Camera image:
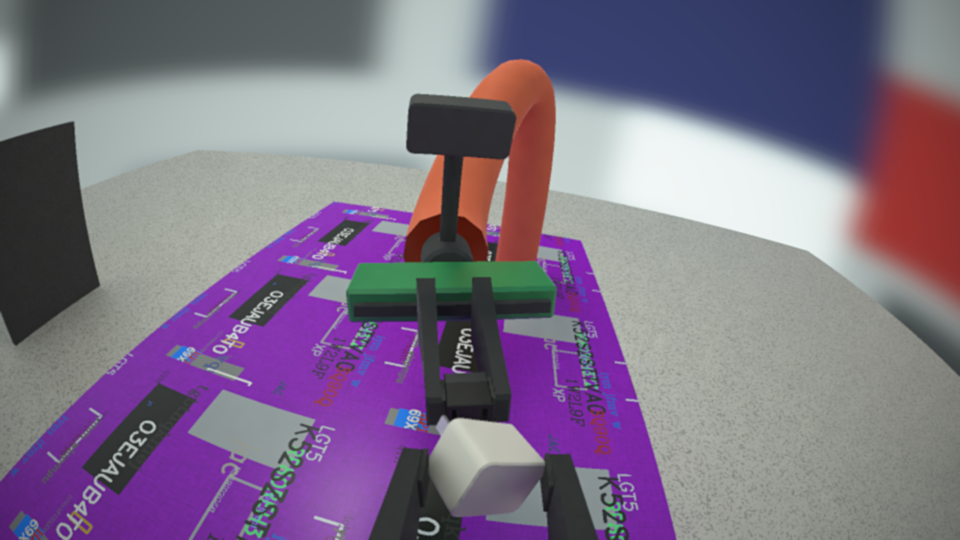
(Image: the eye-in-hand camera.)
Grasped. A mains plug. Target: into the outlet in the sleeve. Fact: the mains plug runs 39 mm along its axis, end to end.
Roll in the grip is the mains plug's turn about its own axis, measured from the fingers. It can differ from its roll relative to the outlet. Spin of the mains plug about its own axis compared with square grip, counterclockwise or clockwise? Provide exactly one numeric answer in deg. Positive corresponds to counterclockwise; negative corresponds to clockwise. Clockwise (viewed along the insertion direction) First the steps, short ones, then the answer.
Across its tip, its midline runs from (449, 428) to (456, 416)
Square in the fingers, that would run from (453, 428) to (453, 417)
So it's rolled about 29° clockwise
So: -29
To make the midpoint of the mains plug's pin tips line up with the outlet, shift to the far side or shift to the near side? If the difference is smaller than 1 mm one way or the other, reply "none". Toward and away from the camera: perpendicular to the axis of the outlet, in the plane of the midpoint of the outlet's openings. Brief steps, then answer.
Tip at (453, 422), outlet at (469, 415)
Gap along the axis ≈ 7.8 mm
Pushed straight in, it lands at (451, 410)
Its miss has a component of 7.5 px to the near side
Scale that way ≈ 1.75 px/mm
Offset = 7.5 / 1.75 = 4.3 mm
So: far side
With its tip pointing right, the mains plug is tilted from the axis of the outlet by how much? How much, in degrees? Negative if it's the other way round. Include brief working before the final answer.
Tip at (453, 422)
30 mm back along its center line: (488, 473)
If it were straight, that would be at (459, 479)
The difference has a component of 30.2 px right
At about 2.88 px/mm, that's 30.2 / 2.88 = 10.5 mm
Its rear end leans asin(10.5 / 30) = 20° that way, so its tip points left
So: -20
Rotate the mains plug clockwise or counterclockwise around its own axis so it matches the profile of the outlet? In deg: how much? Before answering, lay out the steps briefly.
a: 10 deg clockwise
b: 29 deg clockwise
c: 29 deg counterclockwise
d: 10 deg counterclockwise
Across its tip, its midline runs from (449, 428) to (456, 416)
Matched to the outlet, that would run from (453, 428) to (453, 417)
So it's rolled about 29° clockwise
So: c
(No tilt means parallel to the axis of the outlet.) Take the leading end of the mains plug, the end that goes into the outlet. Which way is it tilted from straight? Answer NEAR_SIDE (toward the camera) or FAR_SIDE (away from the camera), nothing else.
NEAR_SIDE
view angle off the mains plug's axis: 48 deg
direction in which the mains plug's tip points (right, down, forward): [-0.46, -0.33, 0.82]
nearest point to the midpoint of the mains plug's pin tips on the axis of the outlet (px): (471, 428)
